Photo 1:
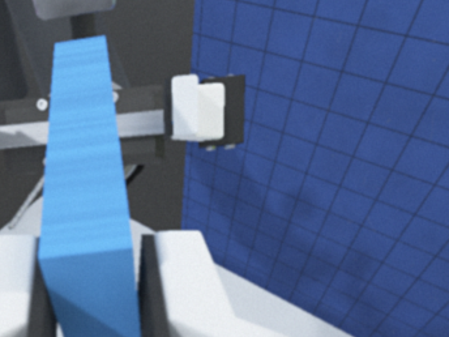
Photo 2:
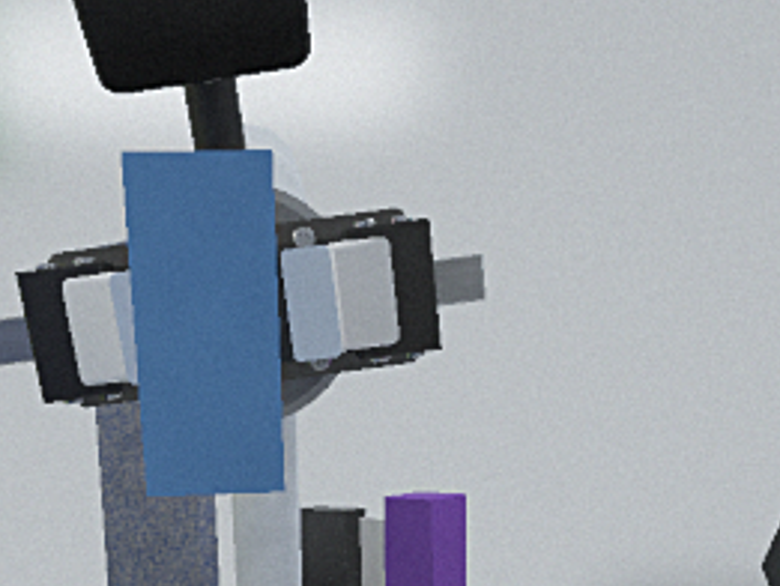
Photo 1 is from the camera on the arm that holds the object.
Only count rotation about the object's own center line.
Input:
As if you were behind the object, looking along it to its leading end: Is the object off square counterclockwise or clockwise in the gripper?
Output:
counterclockwise
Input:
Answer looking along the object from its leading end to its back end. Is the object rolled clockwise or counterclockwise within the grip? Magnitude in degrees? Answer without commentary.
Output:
clockwise, 6.3°
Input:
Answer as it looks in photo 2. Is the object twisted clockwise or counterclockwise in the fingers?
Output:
clockwise
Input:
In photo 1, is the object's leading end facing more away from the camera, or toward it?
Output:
away
